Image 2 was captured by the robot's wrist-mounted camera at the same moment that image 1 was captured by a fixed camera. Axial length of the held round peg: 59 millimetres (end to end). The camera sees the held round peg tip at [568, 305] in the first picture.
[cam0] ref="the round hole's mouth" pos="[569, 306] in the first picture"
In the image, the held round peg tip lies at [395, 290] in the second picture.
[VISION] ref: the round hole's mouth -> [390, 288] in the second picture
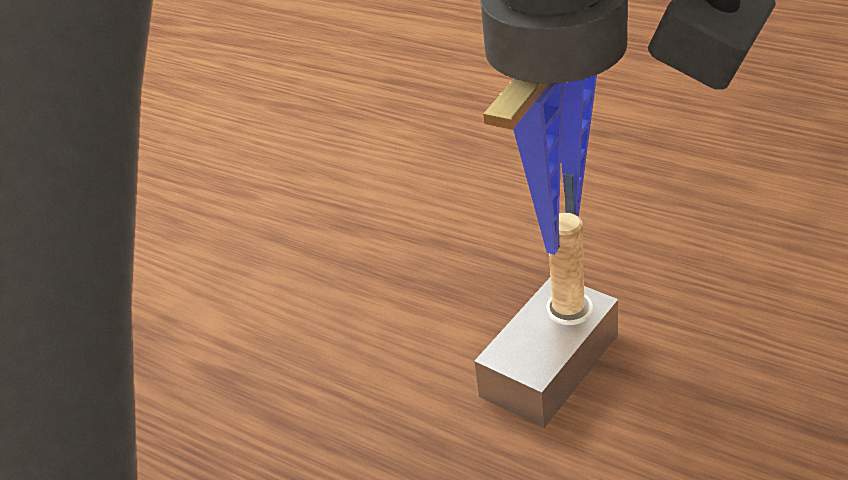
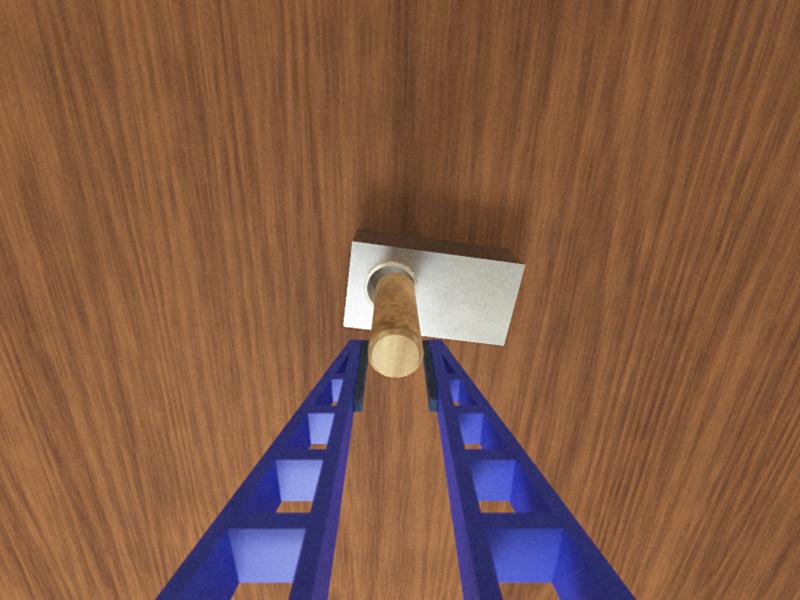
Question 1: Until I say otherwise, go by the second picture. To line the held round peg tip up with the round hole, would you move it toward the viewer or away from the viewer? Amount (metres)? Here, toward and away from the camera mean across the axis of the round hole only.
0.000 m
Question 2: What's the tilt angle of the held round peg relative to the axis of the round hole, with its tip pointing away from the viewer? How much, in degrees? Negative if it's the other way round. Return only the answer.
0
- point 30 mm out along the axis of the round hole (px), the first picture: [567, 265]
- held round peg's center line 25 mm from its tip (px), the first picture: [566, 271]
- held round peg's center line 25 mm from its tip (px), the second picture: [395, 312]
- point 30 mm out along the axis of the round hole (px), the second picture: [390, 315]
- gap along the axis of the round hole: 0.002 m
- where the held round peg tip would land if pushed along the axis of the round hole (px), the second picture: [395, 288]
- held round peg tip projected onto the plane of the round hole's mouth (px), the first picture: [568, 308]
